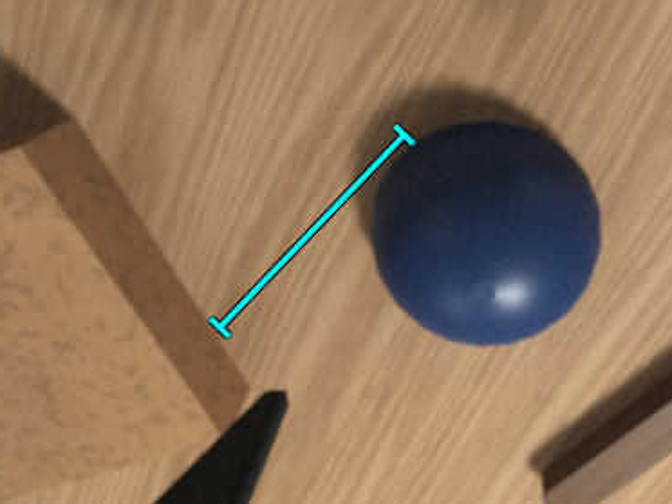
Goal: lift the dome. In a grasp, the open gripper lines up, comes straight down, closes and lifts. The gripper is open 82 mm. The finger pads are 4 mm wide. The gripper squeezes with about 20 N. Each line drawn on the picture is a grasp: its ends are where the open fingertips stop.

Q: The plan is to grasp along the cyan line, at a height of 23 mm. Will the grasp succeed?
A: No.
